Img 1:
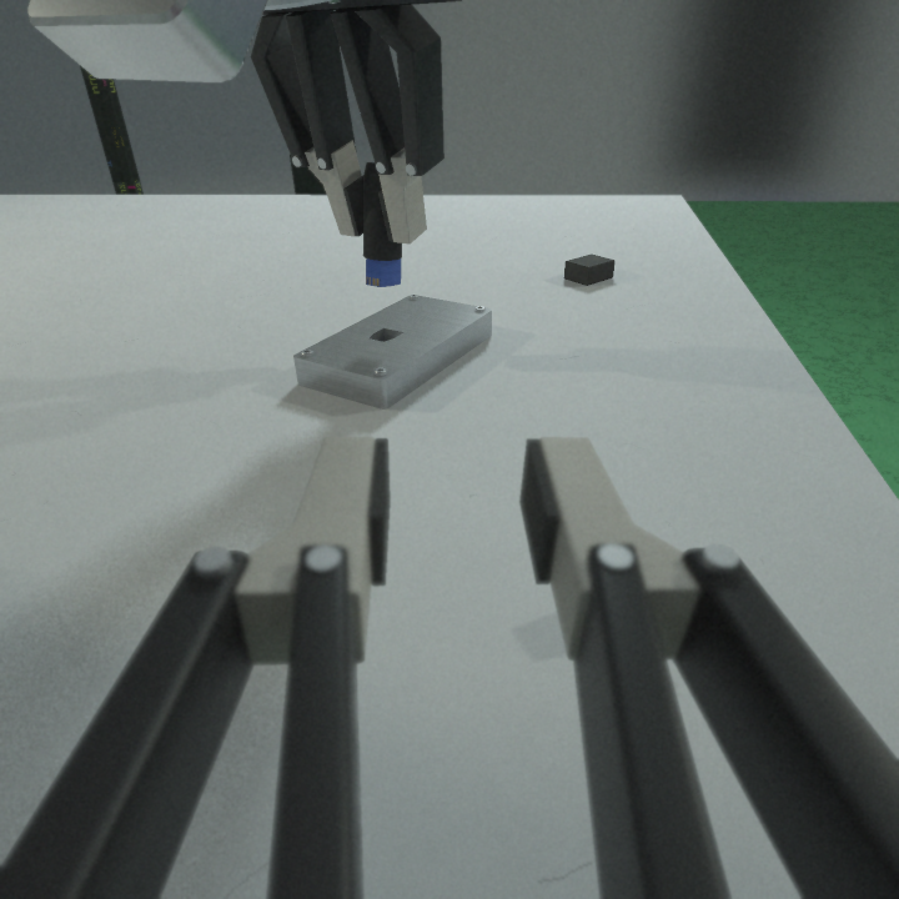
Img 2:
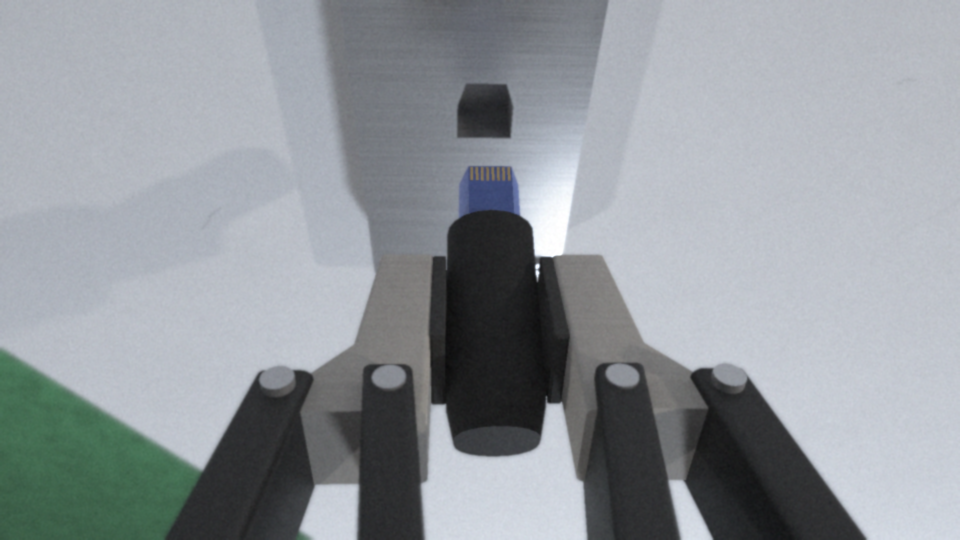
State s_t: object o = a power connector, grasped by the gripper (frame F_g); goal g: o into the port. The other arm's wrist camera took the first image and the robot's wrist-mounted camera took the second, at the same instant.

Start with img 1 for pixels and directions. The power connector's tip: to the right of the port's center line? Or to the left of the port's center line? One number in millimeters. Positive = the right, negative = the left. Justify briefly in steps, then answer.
Tip at [382, 284], port at [385, 335]
Gap along the axis ≈ 26.2 mm
Pushed straight in, it lands at [386, 334]
Its miss has a component of 1.2 px to the right
Scale that way ≈ 1.96 px/mm
Offset = 1.2 / 1.96 = 0.6 mm
=> 0.6
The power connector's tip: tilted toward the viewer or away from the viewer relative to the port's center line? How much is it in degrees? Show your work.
If it were straight, the power connector would be seen about 73° from end-on
It's seen about 80° from end-on
Its back end leans 80 - 73 = 7° away from the viewer, so its tip points toward the viewer
=> Toward, 7°
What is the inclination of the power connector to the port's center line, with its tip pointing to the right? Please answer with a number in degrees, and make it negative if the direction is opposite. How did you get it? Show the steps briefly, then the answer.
Tip at [382, 284]
30 mm back along its center line: [383, 219]
If it were straight, that would be at [376, 221]
The difference has a component of 6.3 px to the right
At about 2.14 px/mm, that's 6.3 / 2.14 = 2.9 mm
Its back end leans asin(2.9 / 30) = 6° that way, so its tip points to the left
=> -6
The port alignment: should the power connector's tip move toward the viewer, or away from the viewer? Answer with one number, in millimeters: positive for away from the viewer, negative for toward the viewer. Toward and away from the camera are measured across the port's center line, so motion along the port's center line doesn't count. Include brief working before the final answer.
Img 1: tip at [382, 284], port at [385, 335]
Img 2: tip at [488, 188], port at [485, 111]
Let g be the gap along the axis, d the offset away from img 1's camera, and s the offset to the right in img 1
s ≈ 0.6 mm
In img 1 it looks 24.5 mm out along the axis: 0.93 g + 0.37 d = 24.5
In img 2 it looks -0.2 mm across the axis (right is positive): 0.55 d - 0.84 s = -0.2
Solving: g = 26.1 mm, d = 0.6 mm
=> -0.6
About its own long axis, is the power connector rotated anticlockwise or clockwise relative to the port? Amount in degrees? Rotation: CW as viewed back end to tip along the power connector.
0°
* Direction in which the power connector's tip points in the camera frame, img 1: [-0.06, 0.91, 0.41]
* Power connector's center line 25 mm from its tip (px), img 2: [491, 290]
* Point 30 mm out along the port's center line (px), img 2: [489, 197]
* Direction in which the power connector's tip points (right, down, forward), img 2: [-0.02, -0.84, 0.54]
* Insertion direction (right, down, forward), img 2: [-0.03, -0.75, 0.66]
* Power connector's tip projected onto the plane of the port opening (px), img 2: [484, 114]
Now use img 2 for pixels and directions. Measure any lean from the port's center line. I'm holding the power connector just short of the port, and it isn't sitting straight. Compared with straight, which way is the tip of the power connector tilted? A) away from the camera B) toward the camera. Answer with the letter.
B
